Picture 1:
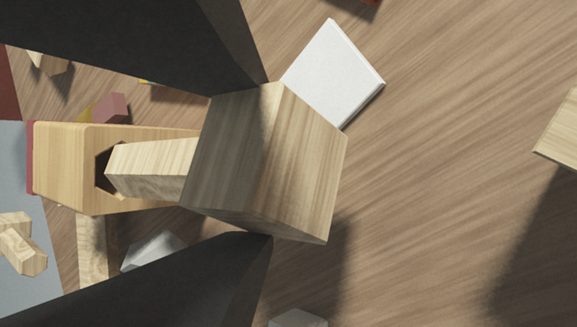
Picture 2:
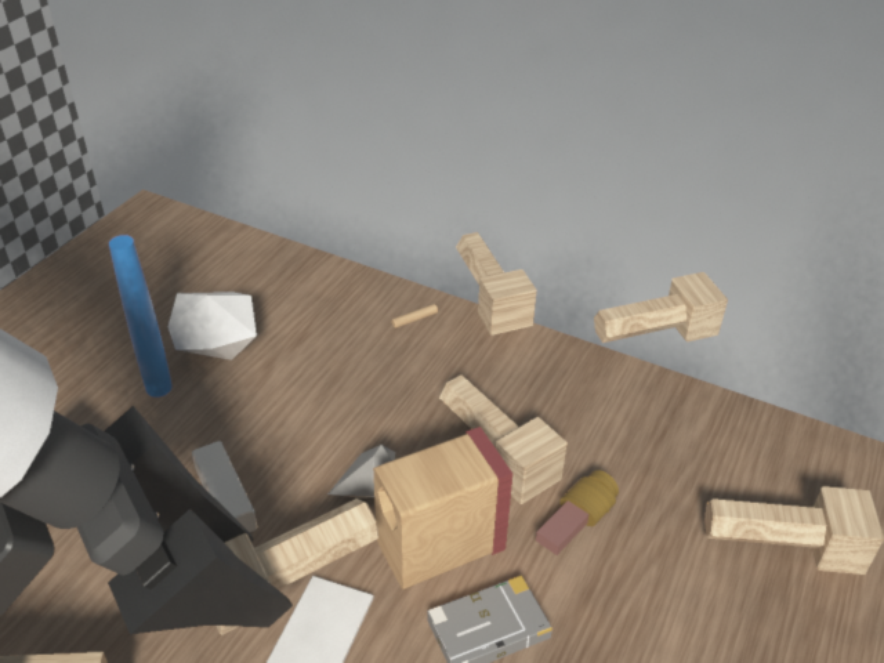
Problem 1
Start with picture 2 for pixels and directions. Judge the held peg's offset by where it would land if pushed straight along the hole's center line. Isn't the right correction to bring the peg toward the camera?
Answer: No
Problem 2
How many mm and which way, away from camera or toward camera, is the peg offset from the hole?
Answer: 2.9 mm toward the camera.
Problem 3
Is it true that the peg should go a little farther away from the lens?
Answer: Yes
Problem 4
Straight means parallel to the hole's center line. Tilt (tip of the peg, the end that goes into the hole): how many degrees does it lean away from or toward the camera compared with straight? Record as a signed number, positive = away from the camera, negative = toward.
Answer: 4°
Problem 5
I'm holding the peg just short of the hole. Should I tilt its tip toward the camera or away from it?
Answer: Toward the camera.
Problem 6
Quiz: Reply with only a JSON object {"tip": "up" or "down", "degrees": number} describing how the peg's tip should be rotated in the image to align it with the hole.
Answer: {"tip": "down", "degrees": 5}
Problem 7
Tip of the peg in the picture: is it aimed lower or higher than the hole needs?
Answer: higher
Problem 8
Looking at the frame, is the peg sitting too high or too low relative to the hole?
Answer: Too low
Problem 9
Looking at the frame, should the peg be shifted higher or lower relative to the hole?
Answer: Higher
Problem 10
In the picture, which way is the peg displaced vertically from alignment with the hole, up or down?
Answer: Down
